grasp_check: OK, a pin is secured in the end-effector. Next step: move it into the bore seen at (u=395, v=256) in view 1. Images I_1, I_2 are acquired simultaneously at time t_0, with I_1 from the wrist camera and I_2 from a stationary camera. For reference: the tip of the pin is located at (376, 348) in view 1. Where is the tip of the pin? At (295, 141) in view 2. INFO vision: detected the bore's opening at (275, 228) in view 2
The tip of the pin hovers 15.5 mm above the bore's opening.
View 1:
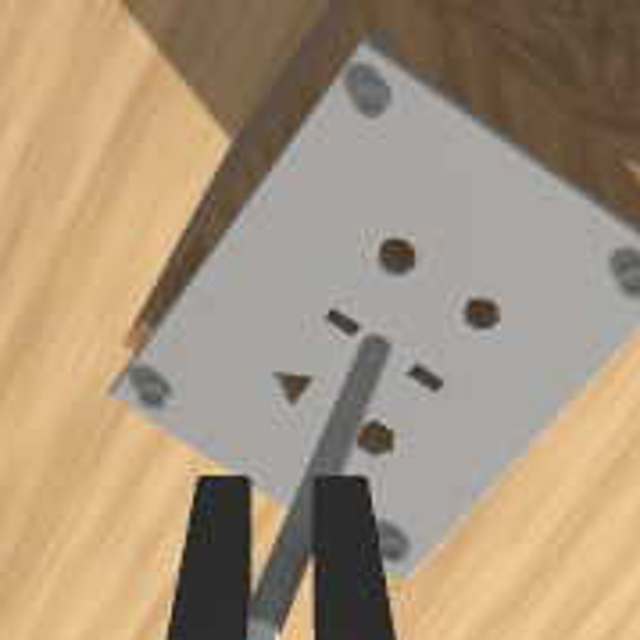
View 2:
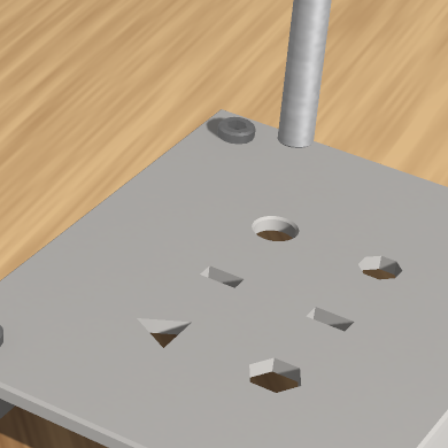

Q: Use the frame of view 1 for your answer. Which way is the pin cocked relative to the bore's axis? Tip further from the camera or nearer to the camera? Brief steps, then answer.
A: If it were straight, the pin would be seen about 33° from end-on
It's seen about 27° from end-on
Its rear end leans 33 - 27 = 6° nearer to the camera, so its tip points further from the camera
=> Further

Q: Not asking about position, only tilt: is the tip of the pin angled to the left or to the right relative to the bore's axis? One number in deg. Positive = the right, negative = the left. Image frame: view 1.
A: 2

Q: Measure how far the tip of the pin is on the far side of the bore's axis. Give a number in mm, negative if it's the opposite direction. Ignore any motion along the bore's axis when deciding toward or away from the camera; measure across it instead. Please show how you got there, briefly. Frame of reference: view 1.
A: View 1: tip at (376, 348), bore at (395, 256)
View 2: tip at (295, 141), bore at (275, 228)
Let g be the gap along the axis, d the offset away from view 1's camera, and s the offset to the right in view 1
s ≈ 1.5 mm
In view 1 it looks 12.3 mm out along the axis: 0.5 g + 0.87 d = 12.3
In view 2 it looks 10.4 mm out along the axis: 0.85 g - 0.52 d - 0.06 s = 10.4
Solving: g = 15.5 mm, d = 5.2 mm
=> 5.2
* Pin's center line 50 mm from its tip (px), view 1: (297, 538)
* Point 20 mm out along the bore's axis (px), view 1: (370, 329)
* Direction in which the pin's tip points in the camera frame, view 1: [0.21, -0.46, 0.86]
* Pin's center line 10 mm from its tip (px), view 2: (305, 60)
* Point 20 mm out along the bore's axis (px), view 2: (295, 85)
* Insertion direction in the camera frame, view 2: [-0.04, 0.78, 0.62]
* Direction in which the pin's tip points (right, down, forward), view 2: [-0.04, 0.85, 0.53]
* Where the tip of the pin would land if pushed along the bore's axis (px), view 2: (279, 252)
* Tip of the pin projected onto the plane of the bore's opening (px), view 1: (395, 291)

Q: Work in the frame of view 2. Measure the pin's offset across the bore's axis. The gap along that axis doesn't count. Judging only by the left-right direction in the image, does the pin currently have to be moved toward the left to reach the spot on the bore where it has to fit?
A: Yes

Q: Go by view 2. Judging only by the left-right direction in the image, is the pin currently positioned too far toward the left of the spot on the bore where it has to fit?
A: No
